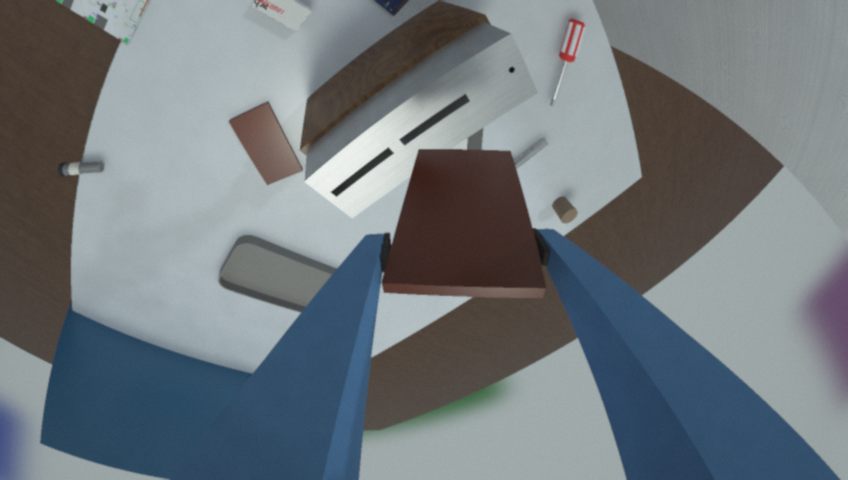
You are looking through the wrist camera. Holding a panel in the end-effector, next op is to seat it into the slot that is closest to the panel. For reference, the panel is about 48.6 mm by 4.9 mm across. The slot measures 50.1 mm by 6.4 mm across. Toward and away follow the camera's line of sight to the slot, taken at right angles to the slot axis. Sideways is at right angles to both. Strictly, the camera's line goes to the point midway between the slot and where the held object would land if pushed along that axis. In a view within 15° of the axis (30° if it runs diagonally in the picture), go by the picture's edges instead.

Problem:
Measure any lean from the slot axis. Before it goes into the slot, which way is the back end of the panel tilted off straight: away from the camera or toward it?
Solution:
The back end is tilted 17° toward the camera.
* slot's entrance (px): (434, 119)

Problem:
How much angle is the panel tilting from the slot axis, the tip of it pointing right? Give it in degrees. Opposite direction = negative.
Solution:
13

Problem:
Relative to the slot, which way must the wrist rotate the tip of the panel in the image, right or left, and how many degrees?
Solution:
Left, 13 degrees
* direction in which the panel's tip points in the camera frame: [0.10, -0.65, 0.76]
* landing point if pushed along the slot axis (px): (442, 120)

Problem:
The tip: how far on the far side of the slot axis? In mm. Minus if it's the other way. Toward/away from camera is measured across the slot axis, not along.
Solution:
4

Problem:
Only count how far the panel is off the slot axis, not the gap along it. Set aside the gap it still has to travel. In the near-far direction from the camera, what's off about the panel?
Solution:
It's too far from the camera.
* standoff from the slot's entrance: 39 mm

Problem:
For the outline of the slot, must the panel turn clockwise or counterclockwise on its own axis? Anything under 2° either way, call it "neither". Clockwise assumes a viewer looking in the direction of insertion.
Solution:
counterclockwise

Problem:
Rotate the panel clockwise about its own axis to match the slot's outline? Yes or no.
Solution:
no
